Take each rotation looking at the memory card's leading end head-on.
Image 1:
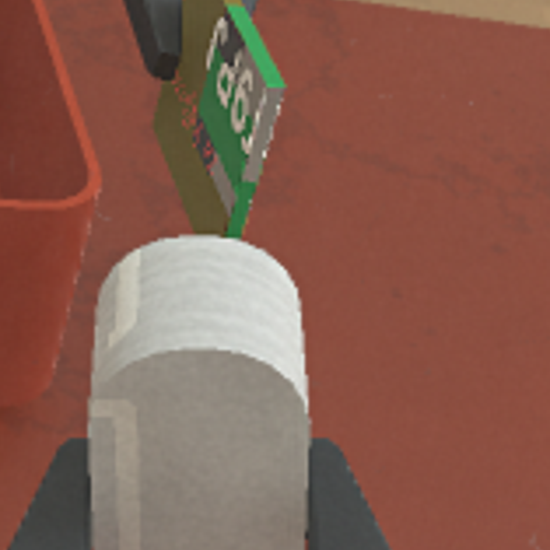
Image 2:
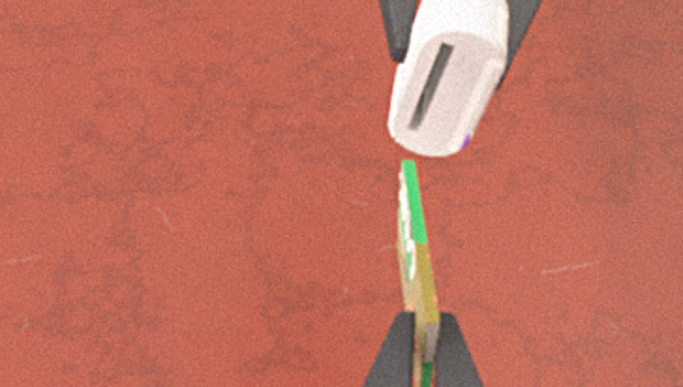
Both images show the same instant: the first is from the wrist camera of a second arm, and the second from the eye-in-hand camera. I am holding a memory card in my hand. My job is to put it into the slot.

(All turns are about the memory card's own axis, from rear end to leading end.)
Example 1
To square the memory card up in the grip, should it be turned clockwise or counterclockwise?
Clockwise
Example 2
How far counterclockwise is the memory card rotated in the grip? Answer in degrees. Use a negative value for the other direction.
2
